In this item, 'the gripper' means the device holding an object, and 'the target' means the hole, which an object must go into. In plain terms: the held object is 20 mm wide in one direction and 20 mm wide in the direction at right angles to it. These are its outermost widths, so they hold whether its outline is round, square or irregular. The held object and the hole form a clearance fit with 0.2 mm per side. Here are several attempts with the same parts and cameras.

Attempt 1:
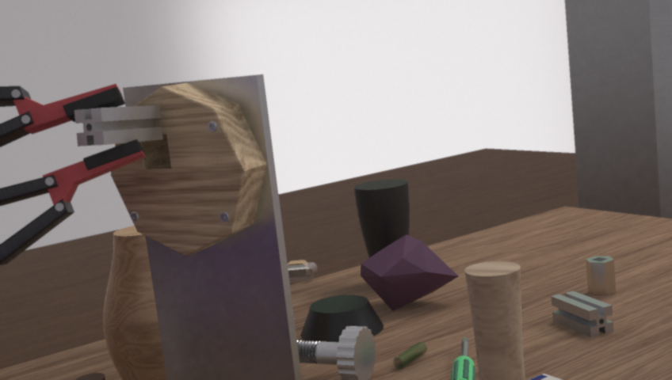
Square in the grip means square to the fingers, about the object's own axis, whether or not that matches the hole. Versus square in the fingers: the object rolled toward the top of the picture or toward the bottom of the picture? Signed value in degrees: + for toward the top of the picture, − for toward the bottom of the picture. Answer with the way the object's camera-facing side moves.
-17

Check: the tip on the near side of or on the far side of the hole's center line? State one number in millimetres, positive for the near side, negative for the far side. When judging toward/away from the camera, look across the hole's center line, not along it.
3

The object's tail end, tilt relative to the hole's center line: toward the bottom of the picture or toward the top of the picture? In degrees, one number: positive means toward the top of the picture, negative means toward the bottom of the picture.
5
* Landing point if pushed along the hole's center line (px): [151, 122]

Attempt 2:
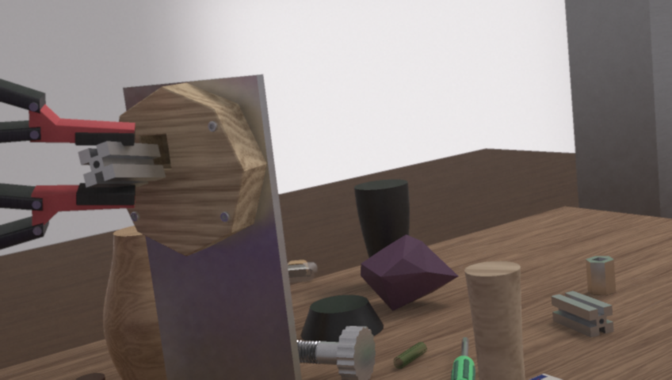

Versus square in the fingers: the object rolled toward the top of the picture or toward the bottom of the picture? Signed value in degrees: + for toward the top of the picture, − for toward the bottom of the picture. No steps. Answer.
24

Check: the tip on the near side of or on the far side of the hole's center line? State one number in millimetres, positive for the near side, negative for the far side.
1

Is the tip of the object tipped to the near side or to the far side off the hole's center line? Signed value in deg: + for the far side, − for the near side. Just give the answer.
9

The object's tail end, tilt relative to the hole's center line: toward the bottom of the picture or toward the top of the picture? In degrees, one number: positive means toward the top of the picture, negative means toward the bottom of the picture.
9
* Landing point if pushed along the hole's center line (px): [159, 162]

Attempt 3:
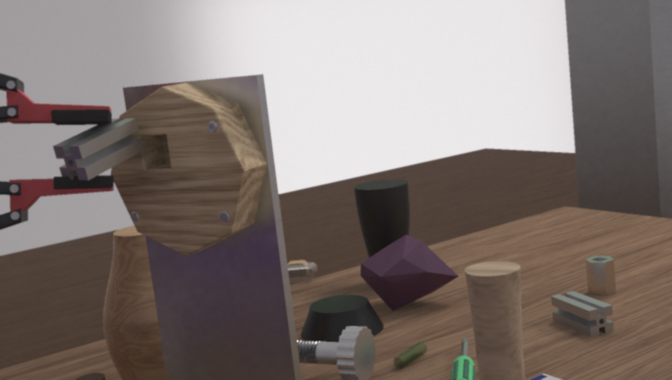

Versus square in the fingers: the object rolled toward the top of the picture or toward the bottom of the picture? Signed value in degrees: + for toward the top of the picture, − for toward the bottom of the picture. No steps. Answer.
-3

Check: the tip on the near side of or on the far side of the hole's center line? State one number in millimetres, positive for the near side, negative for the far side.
-12

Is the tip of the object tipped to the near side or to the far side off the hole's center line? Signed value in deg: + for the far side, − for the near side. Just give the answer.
-2

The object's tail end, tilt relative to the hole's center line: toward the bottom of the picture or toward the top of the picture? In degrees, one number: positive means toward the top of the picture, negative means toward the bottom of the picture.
-11
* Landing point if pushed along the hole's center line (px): [134, 132]

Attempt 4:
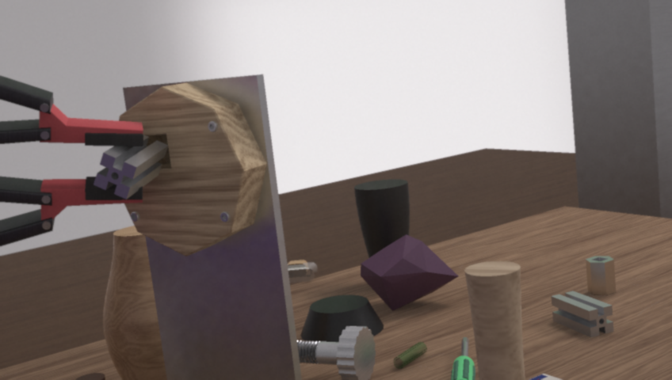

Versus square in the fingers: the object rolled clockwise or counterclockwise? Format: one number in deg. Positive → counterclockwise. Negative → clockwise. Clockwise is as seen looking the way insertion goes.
-18

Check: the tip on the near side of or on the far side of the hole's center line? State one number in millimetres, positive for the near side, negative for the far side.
-2

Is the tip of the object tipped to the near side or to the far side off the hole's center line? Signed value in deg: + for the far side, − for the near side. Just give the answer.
17

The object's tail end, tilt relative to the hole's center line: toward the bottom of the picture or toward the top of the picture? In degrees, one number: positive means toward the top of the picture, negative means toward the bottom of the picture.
-9
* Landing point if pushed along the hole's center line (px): [152, 152]

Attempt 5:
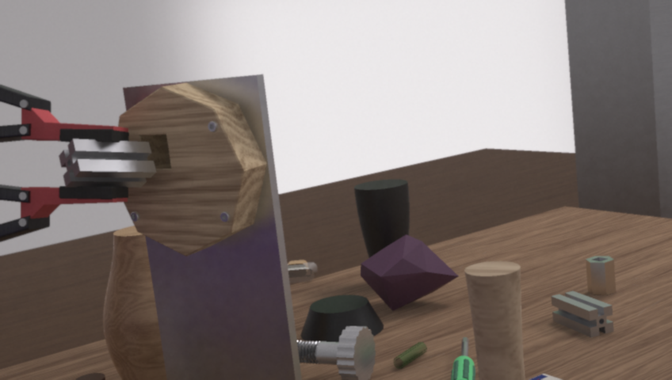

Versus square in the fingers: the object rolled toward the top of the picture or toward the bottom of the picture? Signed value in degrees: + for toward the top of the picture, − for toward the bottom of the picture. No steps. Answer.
27

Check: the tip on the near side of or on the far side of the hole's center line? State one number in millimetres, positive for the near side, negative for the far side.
-4

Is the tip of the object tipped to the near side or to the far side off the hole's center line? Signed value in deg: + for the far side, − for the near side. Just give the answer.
-16

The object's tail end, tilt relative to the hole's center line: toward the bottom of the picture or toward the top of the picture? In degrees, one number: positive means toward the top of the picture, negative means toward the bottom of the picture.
14
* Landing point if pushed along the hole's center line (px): [152, 162]

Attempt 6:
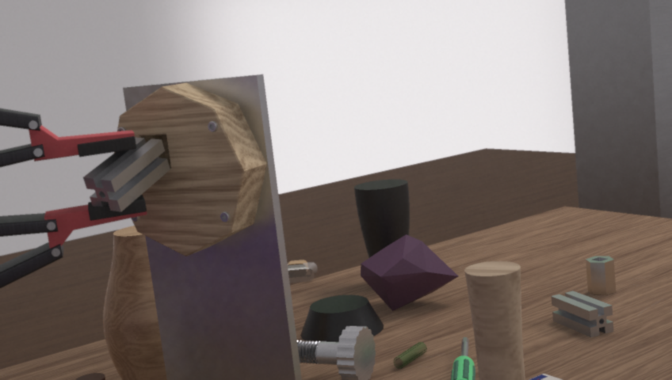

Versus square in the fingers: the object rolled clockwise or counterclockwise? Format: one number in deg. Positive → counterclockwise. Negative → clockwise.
-8

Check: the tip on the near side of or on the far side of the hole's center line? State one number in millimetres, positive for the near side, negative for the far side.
2

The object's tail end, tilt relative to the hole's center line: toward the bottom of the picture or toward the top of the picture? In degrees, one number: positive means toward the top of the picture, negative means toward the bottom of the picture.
-19
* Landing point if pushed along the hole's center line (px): [157, 152]

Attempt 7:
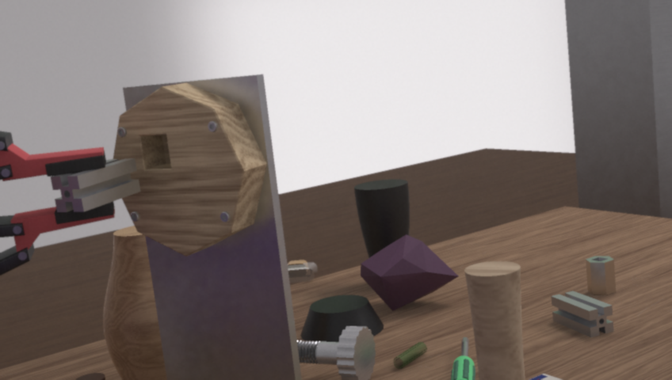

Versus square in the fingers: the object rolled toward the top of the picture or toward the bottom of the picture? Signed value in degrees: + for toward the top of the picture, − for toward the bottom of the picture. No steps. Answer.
0

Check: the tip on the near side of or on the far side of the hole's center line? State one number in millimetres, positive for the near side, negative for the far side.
-14

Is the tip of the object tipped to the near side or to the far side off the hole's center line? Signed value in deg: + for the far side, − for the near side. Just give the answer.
1

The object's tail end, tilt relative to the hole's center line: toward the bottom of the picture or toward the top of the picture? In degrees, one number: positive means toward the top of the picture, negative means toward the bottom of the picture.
-2
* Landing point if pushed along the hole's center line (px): [141, 170]
